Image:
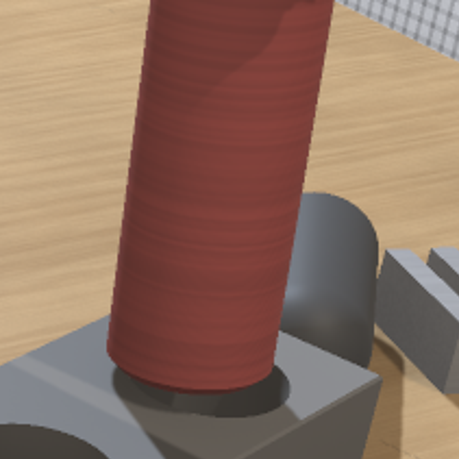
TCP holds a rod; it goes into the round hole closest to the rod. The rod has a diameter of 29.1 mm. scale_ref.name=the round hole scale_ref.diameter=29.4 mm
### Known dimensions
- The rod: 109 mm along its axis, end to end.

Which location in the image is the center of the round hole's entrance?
(207, 376)
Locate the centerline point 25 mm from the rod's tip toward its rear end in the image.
(207, 232)
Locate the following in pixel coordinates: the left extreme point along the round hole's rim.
(125, 360)
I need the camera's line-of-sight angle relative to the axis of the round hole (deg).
62°
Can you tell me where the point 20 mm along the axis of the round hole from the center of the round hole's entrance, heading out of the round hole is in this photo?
(229, 276)
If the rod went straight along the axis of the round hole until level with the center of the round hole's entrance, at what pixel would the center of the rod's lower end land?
(184, 379)
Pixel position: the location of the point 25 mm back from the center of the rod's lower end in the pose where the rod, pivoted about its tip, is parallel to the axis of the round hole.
(214, 237)
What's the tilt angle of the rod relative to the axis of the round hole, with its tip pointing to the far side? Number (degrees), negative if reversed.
-4
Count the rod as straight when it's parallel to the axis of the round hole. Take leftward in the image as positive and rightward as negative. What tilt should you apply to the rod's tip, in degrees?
3°
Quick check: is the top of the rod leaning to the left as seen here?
Yes.
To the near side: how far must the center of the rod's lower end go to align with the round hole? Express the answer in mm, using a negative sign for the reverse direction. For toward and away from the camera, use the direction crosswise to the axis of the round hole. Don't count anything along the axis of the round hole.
-3
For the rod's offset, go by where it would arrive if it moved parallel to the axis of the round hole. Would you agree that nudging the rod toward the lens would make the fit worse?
Yes
